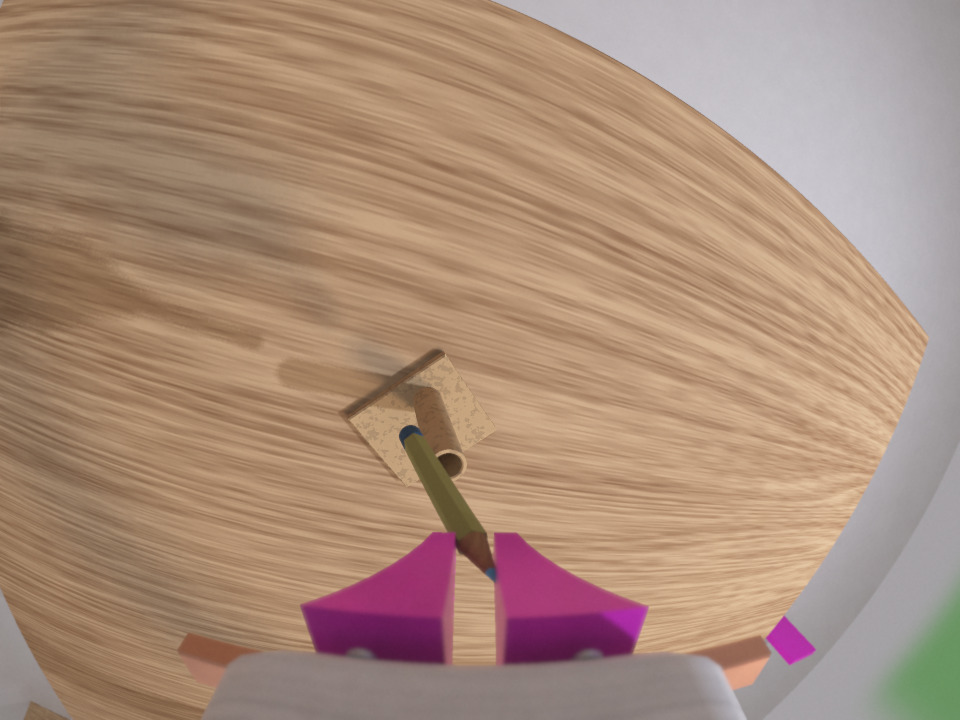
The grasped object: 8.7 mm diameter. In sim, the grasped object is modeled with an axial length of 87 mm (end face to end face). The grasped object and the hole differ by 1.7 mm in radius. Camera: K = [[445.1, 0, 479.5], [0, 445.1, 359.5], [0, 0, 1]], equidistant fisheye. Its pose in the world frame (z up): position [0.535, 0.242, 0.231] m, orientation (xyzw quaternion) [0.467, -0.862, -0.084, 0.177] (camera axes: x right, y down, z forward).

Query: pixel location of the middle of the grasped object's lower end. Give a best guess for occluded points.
(409, 434)

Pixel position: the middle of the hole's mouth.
(447, 466)

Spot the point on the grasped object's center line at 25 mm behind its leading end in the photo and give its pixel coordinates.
(425, 462)

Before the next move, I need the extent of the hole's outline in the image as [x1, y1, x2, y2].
[433, 453, 462, 478]

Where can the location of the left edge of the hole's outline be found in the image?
(433, 470)

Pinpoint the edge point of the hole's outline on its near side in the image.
(444, 454)

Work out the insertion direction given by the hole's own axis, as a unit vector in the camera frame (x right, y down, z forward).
[-0.23, -0.31, 0.92]

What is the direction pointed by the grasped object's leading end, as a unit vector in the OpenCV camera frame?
[-0.36, -0.23, 0.91]

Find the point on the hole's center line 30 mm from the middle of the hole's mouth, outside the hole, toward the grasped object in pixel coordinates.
(461, 510)

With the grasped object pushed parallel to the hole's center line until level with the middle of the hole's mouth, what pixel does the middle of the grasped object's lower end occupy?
(409, 432)

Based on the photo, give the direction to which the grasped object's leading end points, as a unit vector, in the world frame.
[0.01, 0.15, -0.99]

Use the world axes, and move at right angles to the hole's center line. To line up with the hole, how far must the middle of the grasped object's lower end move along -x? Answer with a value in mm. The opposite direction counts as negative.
22.7

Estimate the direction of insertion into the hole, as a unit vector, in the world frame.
[0.00, 0.00, -1.00]

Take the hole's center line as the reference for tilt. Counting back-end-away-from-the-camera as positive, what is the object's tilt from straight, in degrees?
-3 degrees

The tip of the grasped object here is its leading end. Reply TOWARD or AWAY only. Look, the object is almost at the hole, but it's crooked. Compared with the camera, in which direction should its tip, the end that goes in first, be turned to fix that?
TOWARD

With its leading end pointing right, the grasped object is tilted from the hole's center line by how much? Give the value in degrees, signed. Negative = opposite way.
-8

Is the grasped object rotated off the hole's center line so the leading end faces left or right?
left

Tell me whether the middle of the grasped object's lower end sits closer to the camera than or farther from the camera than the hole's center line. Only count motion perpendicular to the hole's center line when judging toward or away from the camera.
closer

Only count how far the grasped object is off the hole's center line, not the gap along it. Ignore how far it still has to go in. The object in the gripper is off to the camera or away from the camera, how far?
To the camera, 19.8 mm.
